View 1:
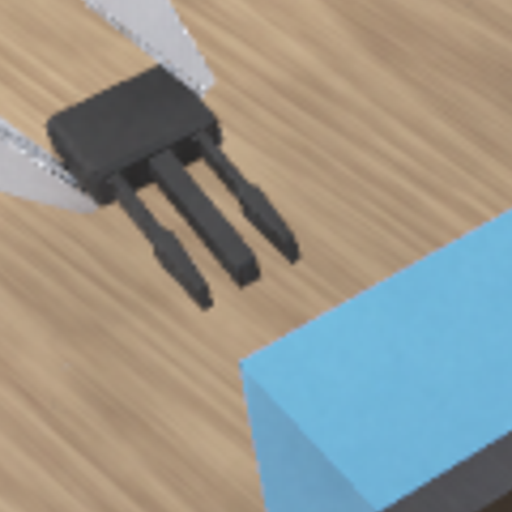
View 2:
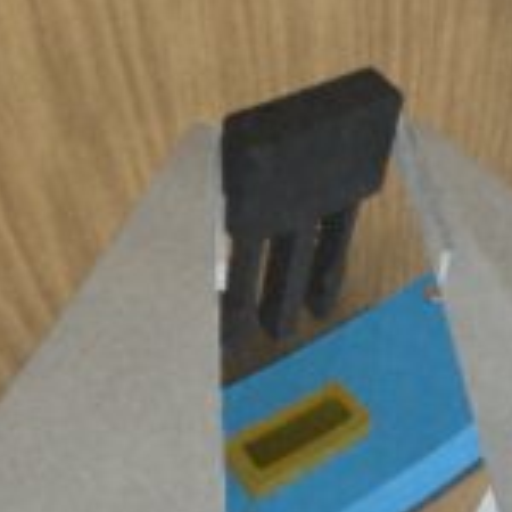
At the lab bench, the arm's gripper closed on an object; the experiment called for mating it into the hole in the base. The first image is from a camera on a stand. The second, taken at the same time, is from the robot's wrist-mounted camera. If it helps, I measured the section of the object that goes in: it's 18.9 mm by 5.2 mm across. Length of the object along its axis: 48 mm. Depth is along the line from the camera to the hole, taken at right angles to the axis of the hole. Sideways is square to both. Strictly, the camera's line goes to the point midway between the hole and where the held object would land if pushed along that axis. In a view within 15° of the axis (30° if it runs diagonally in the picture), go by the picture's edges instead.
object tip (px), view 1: (249, 274)
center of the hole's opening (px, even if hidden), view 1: (352, 335)
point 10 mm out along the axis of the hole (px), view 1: (313, 296)
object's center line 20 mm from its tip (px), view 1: (188, 199)
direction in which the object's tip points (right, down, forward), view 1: [0.59, 0.53, -0.61]
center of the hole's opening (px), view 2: (298, 431)
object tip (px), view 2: (275, 328)
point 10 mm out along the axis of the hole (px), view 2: (303, 406)
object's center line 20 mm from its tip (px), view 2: (291, 250)
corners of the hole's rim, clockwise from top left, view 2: (239, 446), (334, 393), (355, 416), (259, 471)
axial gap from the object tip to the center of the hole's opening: 27 mm
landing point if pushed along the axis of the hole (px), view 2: (267, 406)
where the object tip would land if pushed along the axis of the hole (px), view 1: (348, 375)

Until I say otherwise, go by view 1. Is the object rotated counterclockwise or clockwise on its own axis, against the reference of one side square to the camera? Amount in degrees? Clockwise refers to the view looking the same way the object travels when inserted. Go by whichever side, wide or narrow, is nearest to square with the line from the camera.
17.1 degrees counterclockwise

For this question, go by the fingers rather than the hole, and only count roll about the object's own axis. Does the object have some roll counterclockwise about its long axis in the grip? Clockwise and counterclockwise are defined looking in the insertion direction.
yes

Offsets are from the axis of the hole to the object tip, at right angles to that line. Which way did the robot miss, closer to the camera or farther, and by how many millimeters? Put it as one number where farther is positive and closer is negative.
+6 mm

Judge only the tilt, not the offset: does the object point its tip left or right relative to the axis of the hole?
left

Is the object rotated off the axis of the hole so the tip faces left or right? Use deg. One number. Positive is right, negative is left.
-3.6

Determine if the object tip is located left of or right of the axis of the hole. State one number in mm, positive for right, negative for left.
-4

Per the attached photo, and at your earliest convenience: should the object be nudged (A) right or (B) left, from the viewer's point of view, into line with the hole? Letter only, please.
A

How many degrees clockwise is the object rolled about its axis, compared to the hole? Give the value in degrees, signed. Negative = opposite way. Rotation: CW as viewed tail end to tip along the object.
3.0

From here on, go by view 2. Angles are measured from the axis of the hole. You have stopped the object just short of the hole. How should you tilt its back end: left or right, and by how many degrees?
Left, 3.2°

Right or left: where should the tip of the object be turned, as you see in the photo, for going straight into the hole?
right
